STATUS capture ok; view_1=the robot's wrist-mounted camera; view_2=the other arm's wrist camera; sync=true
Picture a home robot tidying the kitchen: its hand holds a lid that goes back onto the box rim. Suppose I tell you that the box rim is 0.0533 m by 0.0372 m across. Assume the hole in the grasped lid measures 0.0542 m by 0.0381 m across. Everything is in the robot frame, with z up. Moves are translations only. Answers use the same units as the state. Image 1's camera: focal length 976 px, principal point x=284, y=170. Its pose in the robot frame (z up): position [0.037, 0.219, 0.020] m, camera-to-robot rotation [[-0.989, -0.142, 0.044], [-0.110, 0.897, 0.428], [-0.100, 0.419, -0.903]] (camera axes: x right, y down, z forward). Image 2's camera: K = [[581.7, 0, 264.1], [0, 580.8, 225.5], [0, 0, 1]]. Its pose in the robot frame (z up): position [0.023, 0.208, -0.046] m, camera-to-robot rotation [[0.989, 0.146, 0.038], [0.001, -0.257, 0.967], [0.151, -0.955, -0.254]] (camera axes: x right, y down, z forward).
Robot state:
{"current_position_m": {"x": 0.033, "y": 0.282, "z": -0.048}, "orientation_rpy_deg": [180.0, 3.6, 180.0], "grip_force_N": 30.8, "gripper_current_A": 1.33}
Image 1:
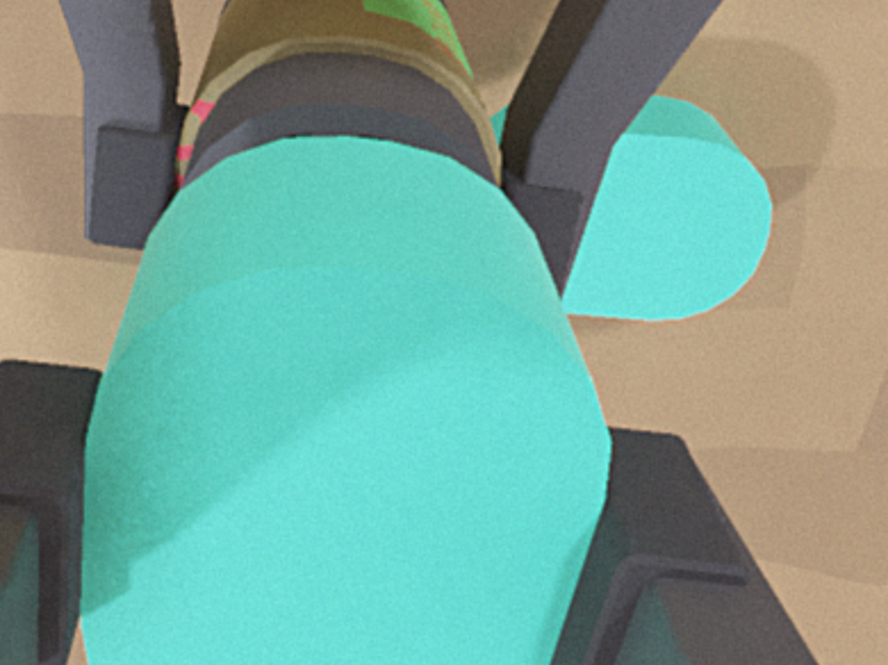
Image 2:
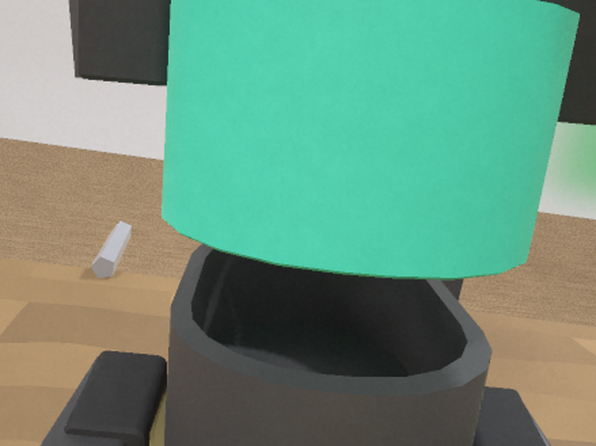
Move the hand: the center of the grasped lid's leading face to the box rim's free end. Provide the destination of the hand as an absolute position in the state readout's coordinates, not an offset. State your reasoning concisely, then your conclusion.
Now at {"x": 0.033, "y": 0.282, "z": -0.048}
Move by {"x": 0.001, "y": 0.000, "z": -0.012}
x: 0.033 + 0.001 = 0.034
y: 0.282 + 0.000 = 0.282
z: -0.048 - 0.012 = -0.060
So: {"x": 0.034, "y": 0.282, "z": -0.060}
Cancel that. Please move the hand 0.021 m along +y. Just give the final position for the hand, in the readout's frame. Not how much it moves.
{"x": 0.033, "y": 0.303, "z": -0.048}
